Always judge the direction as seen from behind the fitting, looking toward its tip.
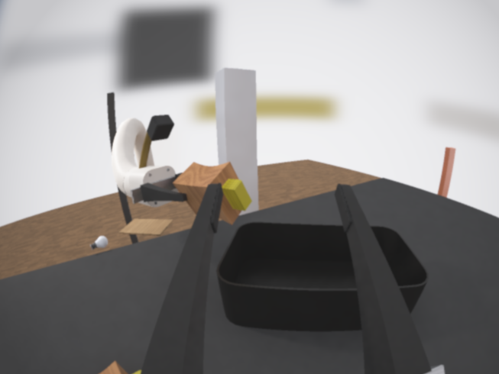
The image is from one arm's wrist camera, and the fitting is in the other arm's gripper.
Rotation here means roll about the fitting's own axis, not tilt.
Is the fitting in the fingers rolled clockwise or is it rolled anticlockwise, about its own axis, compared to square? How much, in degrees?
27° clockwise
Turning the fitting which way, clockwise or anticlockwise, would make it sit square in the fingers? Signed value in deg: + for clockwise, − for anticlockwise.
-27
